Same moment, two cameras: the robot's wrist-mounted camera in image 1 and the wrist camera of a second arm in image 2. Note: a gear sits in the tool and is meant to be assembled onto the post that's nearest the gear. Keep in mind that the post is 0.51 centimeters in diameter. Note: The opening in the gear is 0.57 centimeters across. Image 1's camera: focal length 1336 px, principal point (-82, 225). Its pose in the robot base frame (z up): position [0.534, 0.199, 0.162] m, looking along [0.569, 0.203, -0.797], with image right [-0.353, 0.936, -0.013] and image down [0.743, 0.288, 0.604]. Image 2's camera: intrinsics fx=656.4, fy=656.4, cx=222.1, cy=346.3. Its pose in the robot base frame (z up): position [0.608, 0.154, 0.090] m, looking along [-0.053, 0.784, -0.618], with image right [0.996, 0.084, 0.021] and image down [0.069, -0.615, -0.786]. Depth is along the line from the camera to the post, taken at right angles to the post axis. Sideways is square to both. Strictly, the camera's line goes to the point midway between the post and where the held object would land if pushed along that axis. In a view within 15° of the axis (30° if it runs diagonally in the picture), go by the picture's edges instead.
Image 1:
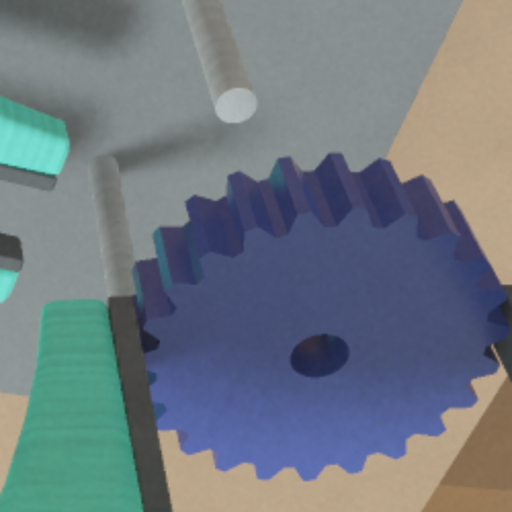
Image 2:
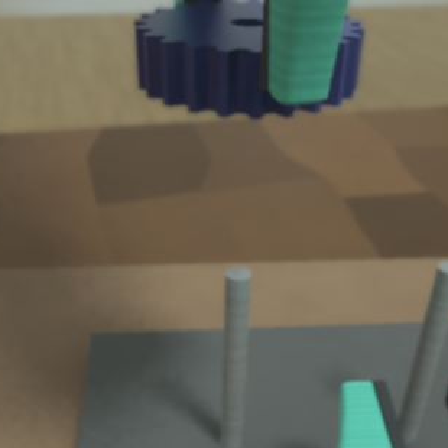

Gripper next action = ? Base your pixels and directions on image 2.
It's lined up and straight, so push it straight on.
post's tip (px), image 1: (236, 105)
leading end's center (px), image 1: (299, 297)
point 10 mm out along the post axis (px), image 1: (251, 150)
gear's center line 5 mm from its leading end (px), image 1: (310, 329)
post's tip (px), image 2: (238, 273)
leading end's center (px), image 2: (246, 81)
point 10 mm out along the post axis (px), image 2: (240, 228)
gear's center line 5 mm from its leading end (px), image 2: (247, 49)
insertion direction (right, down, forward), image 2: [-0.02, 0.79, 0.62]
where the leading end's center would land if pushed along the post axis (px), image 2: (238, 273)
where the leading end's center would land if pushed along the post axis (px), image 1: (236, 105)

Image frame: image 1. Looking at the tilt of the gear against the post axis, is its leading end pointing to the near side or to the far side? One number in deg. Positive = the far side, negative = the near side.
0
